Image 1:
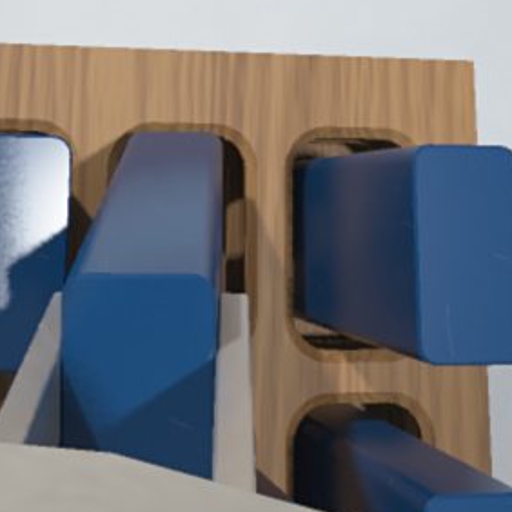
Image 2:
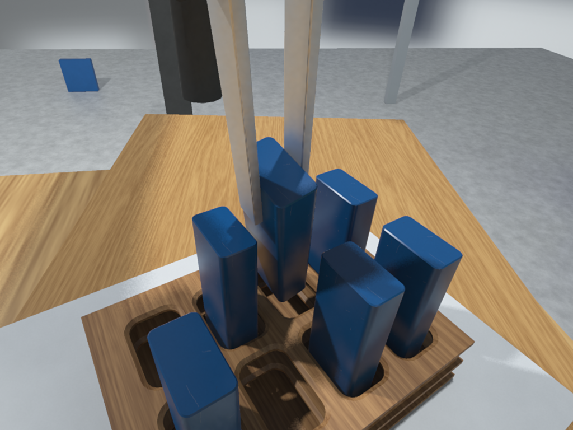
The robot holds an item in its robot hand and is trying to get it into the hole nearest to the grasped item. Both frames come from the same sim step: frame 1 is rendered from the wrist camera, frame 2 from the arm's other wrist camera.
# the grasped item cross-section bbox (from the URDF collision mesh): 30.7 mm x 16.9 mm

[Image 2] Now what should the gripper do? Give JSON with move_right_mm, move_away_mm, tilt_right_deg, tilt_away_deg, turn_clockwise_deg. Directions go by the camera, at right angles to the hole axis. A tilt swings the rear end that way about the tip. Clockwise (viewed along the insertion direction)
{"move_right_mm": 4.5, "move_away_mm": -1.7, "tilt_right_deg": 1, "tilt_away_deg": 18, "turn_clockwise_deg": 2}

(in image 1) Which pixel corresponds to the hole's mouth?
[182, 240]

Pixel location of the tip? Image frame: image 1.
[174, 218]

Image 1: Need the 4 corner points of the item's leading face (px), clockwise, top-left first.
[130, 133], [220, 133], [219, 303], [128, 302]

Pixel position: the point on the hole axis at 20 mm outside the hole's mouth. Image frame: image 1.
[202, 244]

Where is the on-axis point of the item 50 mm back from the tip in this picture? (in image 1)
[156, 313]

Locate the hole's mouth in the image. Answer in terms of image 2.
[285, 285]

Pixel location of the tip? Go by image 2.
[277, 273]

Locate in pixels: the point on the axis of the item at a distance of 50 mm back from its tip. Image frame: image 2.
[276, 221]

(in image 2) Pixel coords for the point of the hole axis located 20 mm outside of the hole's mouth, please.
[287, 258]

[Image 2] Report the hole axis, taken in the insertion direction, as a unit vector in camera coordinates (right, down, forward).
[-0.04, 0.79, 0.61]

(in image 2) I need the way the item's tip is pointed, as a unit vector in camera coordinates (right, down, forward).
[-0.01, 0.56, 0.83]

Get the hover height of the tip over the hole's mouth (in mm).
7.1 mm

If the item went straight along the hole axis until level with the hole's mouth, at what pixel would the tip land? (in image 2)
[277, 282]

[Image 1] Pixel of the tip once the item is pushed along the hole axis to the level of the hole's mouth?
[168, 217]
